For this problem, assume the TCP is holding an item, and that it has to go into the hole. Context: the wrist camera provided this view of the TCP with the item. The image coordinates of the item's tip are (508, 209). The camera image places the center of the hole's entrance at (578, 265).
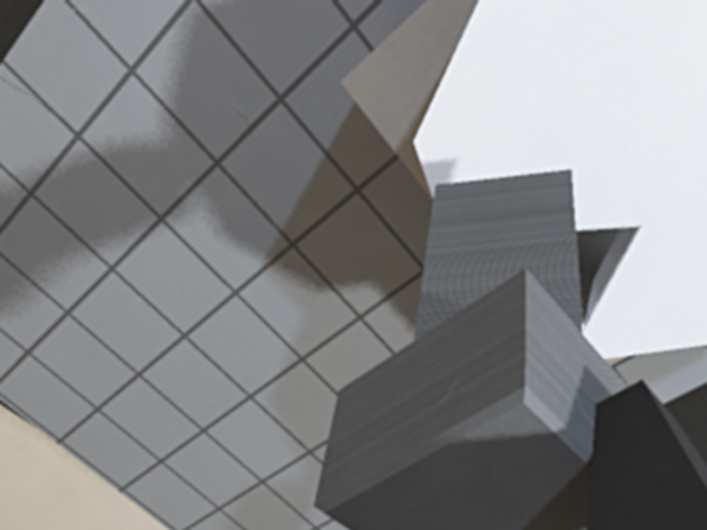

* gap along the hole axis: 17.3 mm
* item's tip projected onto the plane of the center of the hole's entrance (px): (523, 175)
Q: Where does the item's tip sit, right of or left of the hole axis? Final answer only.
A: left
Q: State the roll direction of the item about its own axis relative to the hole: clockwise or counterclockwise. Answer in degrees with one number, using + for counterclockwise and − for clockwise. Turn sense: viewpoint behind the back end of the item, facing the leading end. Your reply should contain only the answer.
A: -1
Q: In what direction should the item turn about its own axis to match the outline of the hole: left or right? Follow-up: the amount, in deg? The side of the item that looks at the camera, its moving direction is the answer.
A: 1° left
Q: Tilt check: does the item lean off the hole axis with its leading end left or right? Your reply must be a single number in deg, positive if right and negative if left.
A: -11
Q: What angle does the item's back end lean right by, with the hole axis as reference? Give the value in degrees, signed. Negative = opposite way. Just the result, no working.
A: 11
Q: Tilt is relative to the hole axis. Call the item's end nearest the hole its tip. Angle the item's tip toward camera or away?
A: away
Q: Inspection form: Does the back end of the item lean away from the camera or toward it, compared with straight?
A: The back end leans 5° away from the camera.
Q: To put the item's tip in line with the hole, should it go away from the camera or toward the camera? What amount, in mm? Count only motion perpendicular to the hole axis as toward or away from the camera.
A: 14.2 mm away
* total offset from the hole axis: 21.9 mm
